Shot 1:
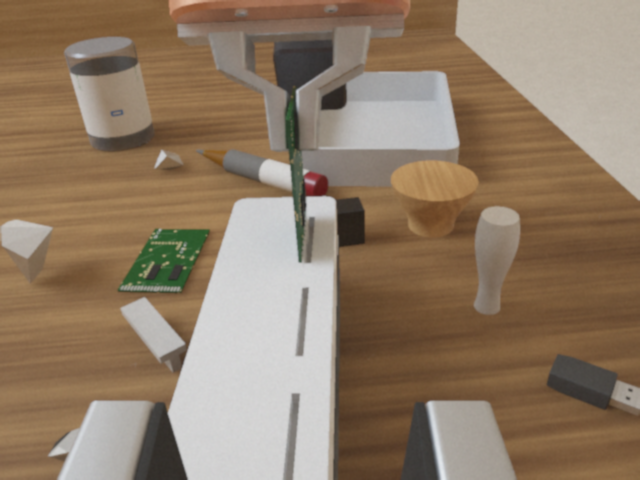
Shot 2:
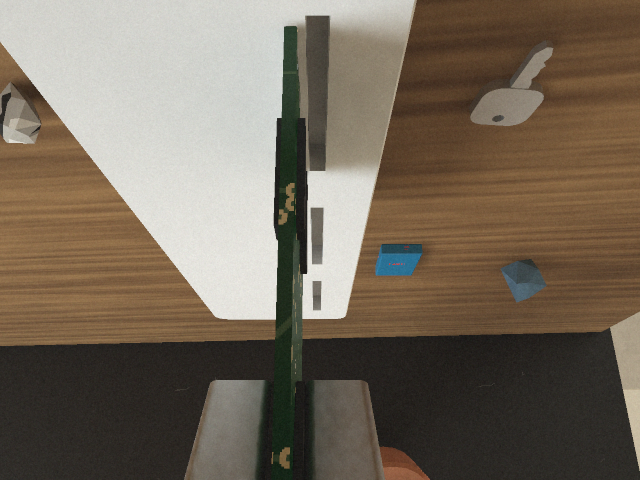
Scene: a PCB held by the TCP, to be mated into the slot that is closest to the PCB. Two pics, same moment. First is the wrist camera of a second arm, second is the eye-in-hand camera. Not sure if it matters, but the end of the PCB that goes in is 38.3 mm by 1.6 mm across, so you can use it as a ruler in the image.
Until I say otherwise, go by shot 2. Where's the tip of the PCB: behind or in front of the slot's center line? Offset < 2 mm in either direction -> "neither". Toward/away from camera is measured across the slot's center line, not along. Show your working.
Shot 2: tip at x=296, y=113, slot at x=317, y=110
Shot 1: tip at x=302, y=239, slot at x=310, y=238
Let g be the gap along the axis, d the offset away from shot 2's camera, and s the offset to the right in shot 2
s ≈ -3.3 mm
In shot 2 it looks 0.5 mm out along the axis: 0.82 g + 0.57 d + 0.01 s = 0.5
In shot 1 it looks -0.1 mm out along the axis: 0.84 g - 0.55 d - 0.06 s = -0.1
Solving: g = 0.1 mm, d = 0.7 mm
Answer: neither
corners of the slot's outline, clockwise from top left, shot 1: x=309, y=216, x=315, y=216, x=311, y=263, x=304, y=263
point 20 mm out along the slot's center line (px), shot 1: x=307, y=201
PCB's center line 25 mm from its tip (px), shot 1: x=299, y=192
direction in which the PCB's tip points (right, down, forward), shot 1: [0.05, 0.83, 0.55]
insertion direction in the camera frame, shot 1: [0.05, 0.83, 0.55]
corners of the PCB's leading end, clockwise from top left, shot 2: x=284, y=25, x=297, y=25, x=303, y=171, x=295, y=171
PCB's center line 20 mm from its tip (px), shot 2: x=294, y=232
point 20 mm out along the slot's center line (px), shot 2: x=317, y=229
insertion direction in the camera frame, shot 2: [0.00, -0.93, 0.37]
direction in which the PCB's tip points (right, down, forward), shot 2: [0.00, -0.93, 0.37]
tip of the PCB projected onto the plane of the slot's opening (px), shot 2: x=296, y=112
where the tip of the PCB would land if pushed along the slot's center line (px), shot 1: x=302, y=239
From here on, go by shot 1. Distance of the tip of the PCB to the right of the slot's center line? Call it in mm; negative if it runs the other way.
-3.4
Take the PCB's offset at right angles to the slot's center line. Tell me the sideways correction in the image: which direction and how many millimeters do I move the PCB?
Right, 3.4 mm
